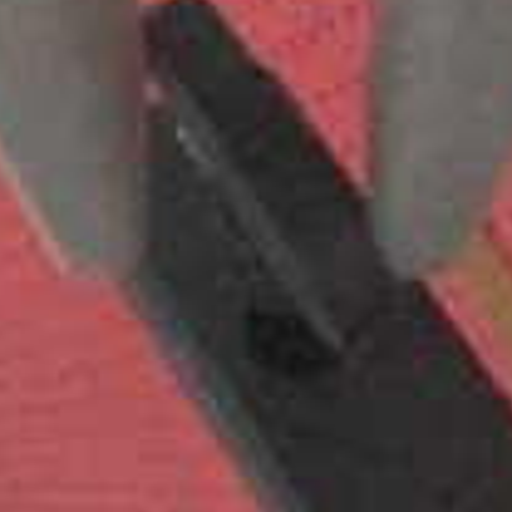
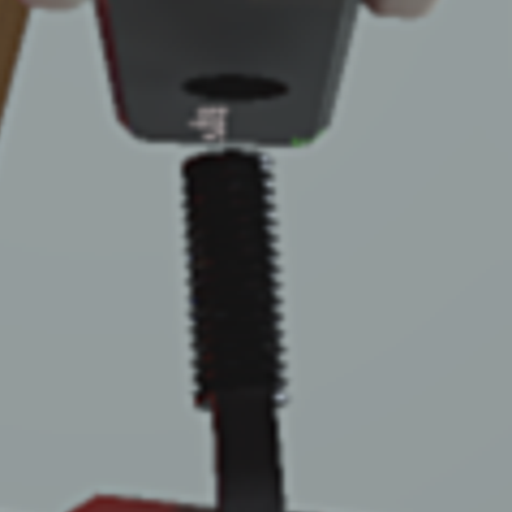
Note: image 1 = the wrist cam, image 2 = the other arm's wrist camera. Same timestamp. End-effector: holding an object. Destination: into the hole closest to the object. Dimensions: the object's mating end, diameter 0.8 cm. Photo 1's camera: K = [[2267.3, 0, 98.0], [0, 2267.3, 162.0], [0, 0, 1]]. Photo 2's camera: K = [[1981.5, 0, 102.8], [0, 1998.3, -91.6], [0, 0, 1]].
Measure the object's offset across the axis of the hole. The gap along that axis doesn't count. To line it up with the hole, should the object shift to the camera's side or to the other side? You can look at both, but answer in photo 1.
the camera's side
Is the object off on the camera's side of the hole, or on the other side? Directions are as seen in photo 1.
the other side
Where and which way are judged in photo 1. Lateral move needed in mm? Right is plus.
1.3 mm
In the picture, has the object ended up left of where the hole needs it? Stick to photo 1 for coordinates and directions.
Yes
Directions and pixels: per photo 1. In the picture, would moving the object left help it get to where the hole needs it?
No
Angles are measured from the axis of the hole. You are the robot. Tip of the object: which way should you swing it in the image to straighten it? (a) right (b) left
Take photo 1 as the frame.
b
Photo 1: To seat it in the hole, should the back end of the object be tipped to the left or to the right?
right
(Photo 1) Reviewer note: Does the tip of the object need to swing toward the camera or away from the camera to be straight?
The tip needs to swing 6° toward the camera.
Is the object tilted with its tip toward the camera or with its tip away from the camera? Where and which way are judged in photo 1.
It's tilted 6° with its tip away from the camera.
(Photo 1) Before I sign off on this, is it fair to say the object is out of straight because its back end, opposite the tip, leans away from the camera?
No
